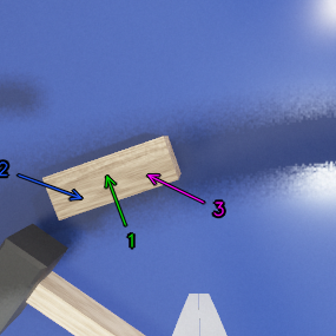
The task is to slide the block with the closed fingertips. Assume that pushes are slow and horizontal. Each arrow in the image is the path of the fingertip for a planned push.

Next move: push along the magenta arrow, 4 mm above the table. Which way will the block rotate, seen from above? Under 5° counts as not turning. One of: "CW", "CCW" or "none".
CCW
